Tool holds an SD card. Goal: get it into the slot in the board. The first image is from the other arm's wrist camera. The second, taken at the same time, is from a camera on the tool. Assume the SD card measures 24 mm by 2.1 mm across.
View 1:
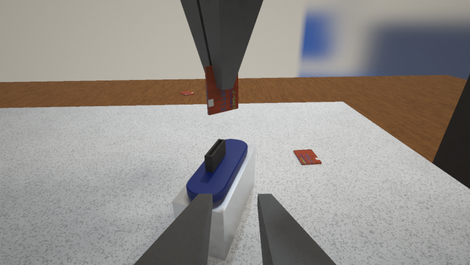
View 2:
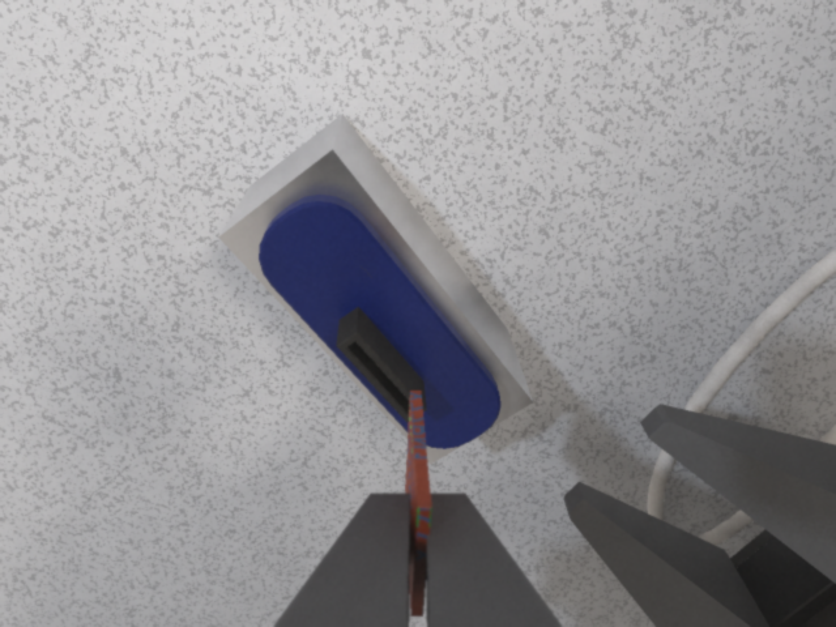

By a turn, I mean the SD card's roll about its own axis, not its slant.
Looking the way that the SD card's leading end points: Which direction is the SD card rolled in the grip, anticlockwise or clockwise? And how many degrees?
3° clockwise

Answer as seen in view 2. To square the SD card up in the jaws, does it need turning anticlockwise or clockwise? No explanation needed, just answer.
Anticlockwise

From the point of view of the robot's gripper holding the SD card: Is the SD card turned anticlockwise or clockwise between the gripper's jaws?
Clockwise
